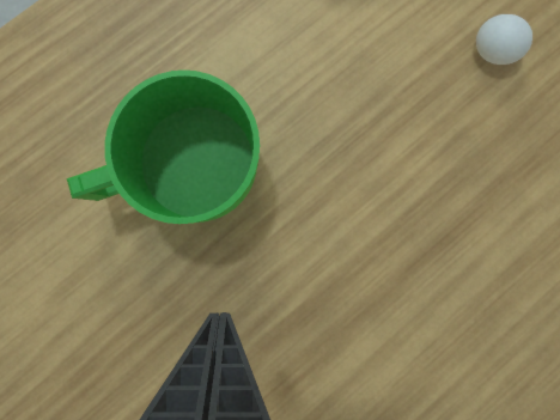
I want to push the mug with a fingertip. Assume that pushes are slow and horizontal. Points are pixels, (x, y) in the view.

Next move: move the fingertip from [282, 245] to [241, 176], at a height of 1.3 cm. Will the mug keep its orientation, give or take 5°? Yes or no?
No

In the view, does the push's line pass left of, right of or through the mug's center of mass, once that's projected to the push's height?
Right of it

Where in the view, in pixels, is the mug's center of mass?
[183, 158]

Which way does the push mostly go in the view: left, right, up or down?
up
